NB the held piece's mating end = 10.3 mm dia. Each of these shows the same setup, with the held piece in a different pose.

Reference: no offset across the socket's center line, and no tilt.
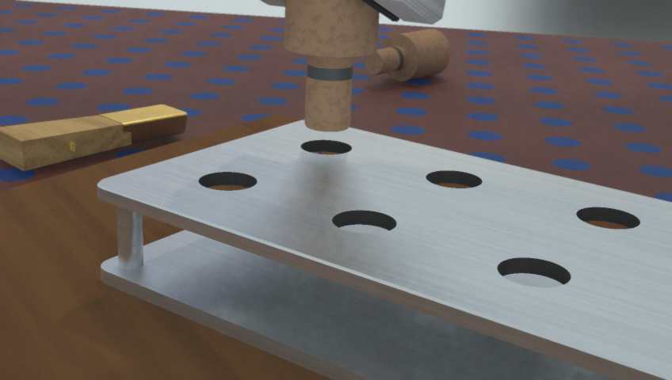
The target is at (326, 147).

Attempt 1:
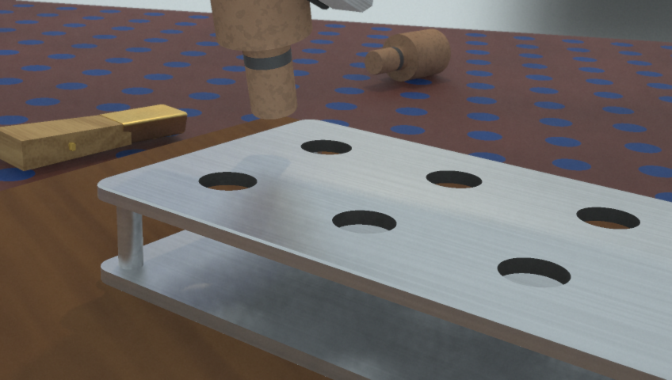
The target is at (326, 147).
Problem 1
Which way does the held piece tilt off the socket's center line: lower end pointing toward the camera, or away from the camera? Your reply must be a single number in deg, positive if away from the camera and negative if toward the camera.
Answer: 10
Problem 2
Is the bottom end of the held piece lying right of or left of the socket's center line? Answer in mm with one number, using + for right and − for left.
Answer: -11.9
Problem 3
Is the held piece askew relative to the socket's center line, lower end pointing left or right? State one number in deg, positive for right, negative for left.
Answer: 8
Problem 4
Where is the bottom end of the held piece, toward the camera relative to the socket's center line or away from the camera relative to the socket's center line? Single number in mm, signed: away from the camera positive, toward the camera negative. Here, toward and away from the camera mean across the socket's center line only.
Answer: -3.4
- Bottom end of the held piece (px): (274, 109)
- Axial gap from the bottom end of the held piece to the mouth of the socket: 9.2 mm

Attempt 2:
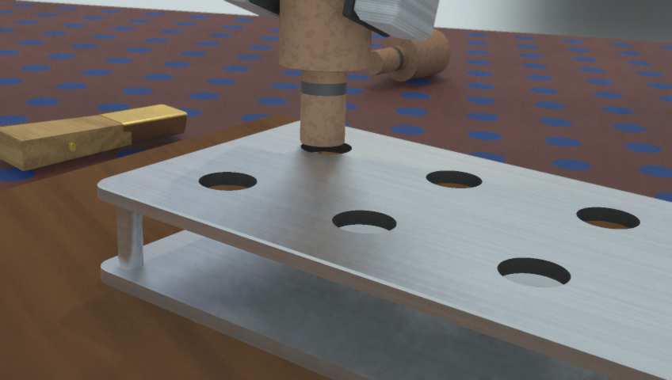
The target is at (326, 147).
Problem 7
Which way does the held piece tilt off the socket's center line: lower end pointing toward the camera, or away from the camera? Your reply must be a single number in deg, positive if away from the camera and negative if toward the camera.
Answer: -4
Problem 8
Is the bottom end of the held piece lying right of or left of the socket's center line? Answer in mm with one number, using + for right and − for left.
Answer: -1.0
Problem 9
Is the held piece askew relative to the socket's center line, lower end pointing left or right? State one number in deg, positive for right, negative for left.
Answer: 1
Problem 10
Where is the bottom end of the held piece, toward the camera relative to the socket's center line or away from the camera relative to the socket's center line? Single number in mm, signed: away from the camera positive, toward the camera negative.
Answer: 1.1
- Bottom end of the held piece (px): (322, 142)
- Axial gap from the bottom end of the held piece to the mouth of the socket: 0.8 mm

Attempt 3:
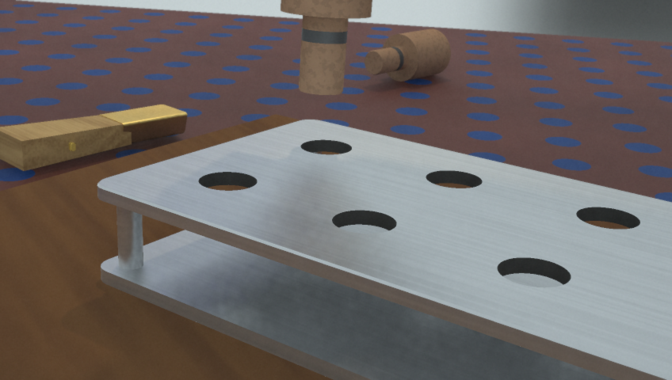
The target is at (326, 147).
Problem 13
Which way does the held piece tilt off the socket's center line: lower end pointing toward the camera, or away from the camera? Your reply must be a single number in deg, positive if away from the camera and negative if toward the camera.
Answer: -3
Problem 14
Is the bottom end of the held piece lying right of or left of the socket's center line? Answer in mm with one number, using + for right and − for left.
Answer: -1.8
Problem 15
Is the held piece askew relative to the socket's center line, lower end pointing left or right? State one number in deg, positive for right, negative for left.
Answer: -1
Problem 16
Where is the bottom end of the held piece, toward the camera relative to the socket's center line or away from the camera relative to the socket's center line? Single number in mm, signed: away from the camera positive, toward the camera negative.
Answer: 6.3
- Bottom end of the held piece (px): (320, 91)
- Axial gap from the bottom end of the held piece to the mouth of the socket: 11.5 mm

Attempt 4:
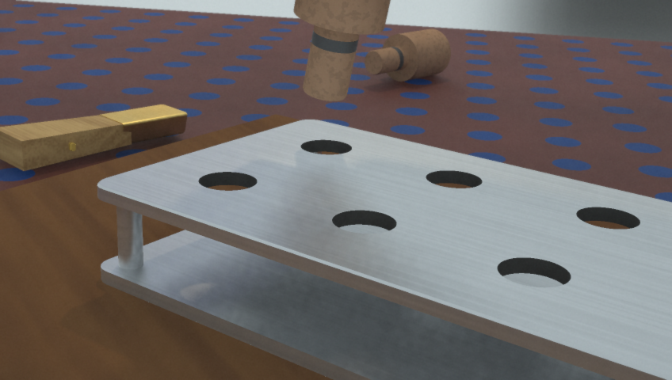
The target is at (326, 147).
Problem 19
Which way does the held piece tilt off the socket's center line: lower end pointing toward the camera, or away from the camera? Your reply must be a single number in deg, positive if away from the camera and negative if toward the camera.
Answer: 7
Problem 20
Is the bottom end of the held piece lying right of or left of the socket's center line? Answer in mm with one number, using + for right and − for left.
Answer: -1.0
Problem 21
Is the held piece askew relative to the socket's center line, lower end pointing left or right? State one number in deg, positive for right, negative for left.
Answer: -8
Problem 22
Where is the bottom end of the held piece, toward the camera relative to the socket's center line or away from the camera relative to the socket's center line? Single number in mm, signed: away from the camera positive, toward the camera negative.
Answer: 5.2
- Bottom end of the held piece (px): (324, 92)
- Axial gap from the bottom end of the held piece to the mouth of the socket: 11.5 mm

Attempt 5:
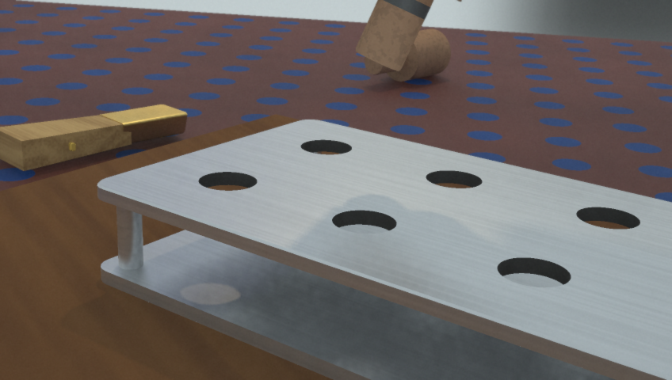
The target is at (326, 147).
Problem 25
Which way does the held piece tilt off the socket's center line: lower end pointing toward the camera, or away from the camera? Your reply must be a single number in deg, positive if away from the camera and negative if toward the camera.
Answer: -7
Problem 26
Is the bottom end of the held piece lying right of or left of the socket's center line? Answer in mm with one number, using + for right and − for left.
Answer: 10.1
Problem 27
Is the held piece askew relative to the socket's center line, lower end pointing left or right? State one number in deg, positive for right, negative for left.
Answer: -22
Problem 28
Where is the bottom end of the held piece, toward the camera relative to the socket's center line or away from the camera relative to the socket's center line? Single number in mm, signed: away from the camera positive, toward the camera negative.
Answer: -14.8
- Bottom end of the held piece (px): (377, 61)
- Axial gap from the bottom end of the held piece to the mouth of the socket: 23.4 mm

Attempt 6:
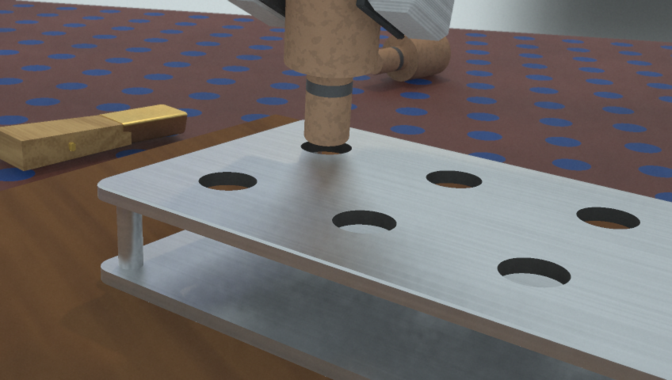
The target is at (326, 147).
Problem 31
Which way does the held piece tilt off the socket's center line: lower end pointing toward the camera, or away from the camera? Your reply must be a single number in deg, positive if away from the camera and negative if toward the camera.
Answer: 7
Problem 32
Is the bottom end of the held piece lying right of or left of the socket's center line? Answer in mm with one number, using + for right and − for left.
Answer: -0.1
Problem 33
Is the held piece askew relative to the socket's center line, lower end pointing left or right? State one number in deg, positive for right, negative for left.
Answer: -1
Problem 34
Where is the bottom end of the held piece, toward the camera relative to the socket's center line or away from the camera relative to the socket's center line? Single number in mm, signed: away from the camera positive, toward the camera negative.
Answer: -0.6
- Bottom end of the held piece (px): (326, 137)
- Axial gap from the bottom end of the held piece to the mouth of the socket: 2.4 mm

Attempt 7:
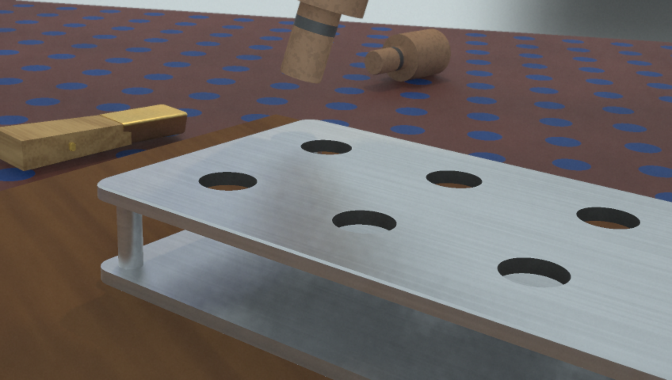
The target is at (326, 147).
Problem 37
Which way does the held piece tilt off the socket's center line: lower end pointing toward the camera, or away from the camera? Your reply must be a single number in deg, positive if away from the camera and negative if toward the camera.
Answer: -4
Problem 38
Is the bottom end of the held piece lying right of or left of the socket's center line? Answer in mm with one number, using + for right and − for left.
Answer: -6.8
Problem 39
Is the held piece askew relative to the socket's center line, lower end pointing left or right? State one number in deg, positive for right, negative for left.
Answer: -15
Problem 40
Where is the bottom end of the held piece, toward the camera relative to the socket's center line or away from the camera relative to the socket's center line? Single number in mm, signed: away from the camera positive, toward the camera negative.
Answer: 17.6
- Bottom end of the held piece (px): (300, 76)
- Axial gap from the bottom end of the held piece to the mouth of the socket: 12.3 mm
